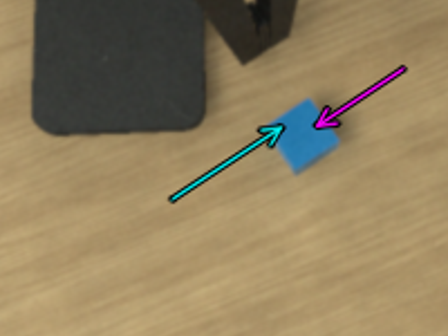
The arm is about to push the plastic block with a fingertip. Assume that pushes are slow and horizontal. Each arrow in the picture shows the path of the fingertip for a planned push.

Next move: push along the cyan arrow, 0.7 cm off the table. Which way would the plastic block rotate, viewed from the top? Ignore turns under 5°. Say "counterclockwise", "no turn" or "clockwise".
clockwise
